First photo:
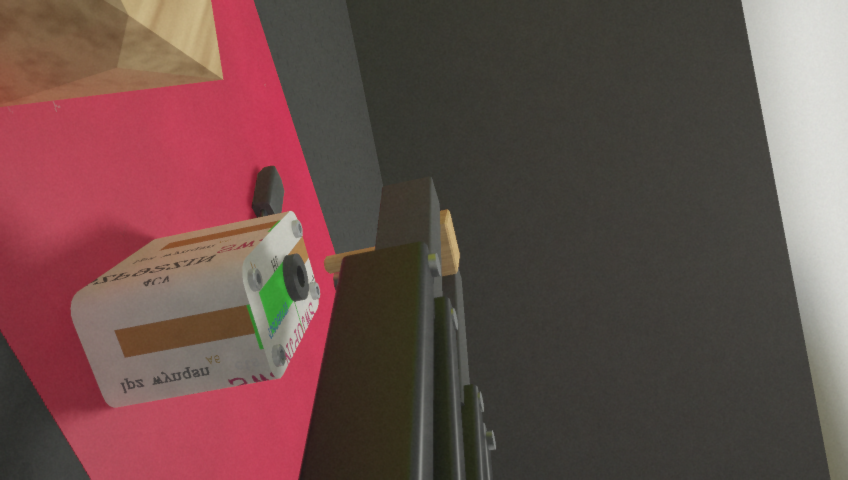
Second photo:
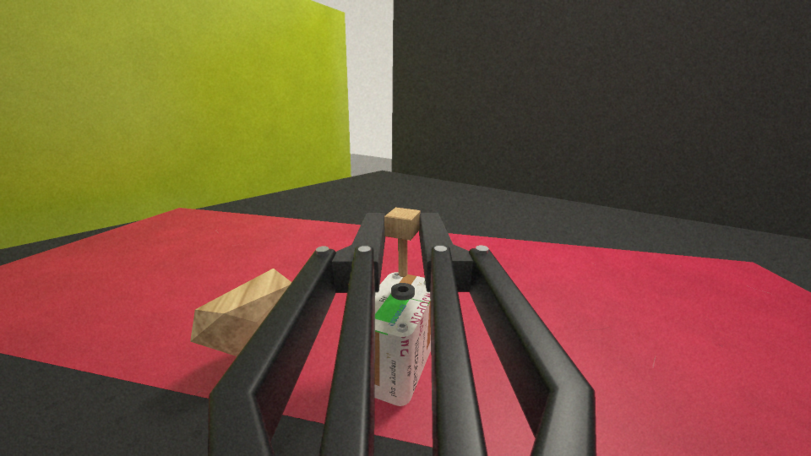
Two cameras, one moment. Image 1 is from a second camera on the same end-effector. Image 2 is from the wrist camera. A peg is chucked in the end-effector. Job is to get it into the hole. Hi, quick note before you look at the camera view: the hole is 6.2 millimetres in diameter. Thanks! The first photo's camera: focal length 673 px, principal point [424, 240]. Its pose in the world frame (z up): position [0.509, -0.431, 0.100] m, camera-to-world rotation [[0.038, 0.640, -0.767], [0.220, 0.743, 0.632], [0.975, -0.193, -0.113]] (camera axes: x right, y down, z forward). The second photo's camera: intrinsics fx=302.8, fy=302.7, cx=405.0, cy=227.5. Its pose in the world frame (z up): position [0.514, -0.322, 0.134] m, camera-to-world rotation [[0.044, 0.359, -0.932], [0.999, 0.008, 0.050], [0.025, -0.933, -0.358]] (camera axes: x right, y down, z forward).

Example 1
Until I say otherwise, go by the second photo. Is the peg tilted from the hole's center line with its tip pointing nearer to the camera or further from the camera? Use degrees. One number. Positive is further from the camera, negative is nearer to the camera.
2
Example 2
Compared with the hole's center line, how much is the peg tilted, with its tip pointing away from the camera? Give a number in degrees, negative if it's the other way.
2
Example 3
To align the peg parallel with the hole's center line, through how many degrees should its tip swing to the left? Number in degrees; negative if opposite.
1
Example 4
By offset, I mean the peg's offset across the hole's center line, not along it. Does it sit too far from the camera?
Yes.
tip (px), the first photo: [325, 265]
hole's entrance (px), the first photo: [300, 276]
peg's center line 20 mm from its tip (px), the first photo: [395, 251]
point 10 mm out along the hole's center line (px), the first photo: [335, 269]
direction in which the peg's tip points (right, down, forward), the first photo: [-0.97, 0.19, 0.15]
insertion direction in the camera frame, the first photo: [-0.97, 0.19, 0.11]
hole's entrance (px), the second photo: [403, 289]
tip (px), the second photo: [402, 275]
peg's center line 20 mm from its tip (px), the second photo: [402, 242]
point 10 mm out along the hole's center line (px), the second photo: [403, 272]
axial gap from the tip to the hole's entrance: 7.0 mm
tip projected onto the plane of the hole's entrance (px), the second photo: [402, 286]
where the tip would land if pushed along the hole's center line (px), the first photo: [301, 270]
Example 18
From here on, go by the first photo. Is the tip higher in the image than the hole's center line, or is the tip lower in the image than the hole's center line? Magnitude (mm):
1.6 mm higher
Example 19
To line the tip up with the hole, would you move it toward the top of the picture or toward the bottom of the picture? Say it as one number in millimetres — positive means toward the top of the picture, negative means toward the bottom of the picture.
-1.6
